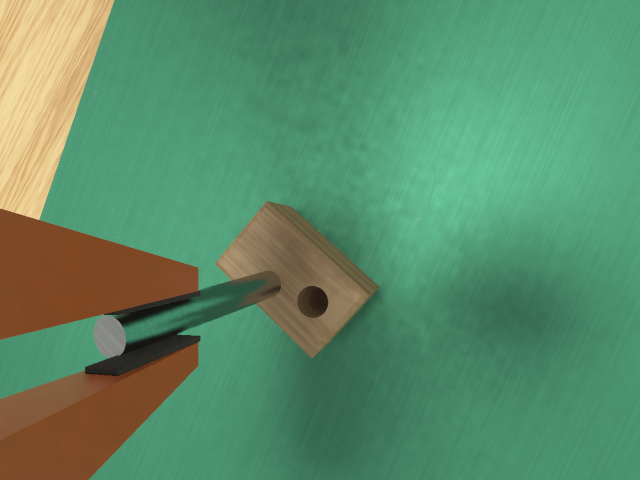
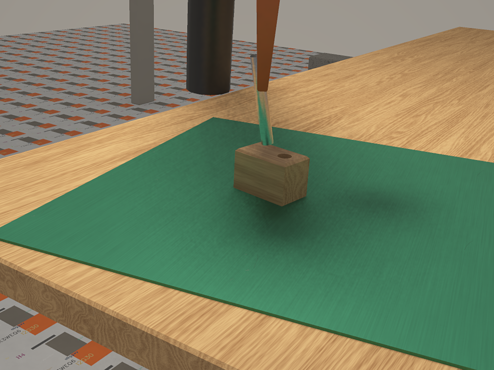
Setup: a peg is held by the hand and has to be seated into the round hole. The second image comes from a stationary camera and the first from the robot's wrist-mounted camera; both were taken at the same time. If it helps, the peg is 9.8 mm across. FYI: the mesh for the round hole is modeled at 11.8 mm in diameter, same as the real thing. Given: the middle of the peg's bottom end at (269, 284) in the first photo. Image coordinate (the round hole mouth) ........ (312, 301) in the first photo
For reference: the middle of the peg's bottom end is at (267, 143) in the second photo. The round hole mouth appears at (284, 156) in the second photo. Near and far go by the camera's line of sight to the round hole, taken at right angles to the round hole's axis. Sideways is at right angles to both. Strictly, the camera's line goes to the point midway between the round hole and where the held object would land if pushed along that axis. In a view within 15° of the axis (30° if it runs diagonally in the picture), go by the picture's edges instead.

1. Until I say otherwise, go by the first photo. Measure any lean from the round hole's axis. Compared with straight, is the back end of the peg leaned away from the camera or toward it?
Away from the camera
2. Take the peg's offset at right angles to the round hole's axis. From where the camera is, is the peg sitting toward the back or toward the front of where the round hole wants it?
back
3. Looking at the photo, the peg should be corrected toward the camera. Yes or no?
Yes
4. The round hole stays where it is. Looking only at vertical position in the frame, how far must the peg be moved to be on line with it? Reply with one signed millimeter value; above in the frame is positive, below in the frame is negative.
-11.5 mm
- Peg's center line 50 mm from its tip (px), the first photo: (175, 315)
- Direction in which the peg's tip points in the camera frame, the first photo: [0.40, -0.08, 0.91]
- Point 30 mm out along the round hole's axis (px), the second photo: (287, 119)
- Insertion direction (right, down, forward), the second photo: [-0.05, 0.93, 0.37]
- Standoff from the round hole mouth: 7.9 mm
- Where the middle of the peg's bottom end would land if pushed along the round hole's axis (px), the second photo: (266, 152)
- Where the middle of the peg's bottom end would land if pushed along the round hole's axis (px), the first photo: (276, 282)
